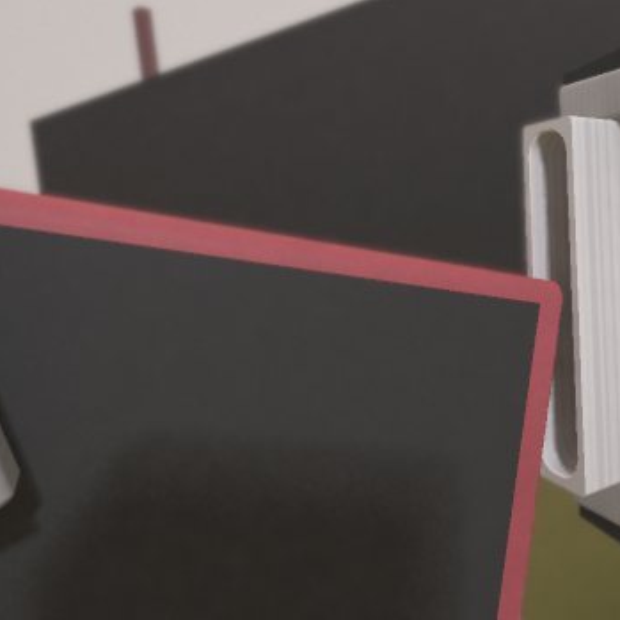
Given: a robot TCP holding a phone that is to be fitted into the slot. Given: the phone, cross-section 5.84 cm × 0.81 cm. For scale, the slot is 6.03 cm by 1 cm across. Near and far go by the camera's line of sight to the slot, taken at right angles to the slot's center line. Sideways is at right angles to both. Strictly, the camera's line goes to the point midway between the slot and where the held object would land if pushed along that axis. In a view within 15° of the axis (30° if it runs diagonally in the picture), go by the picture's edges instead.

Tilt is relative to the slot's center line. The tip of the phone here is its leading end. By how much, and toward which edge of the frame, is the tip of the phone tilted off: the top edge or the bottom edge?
13° toward the bottom edge

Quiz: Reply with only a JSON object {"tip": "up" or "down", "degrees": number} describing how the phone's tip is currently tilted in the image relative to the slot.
{"tip": "down", "degrees": 13}

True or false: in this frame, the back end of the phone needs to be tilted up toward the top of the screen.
False

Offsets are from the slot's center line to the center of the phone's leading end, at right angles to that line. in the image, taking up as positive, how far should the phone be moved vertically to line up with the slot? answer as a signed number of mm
+24.1 mm
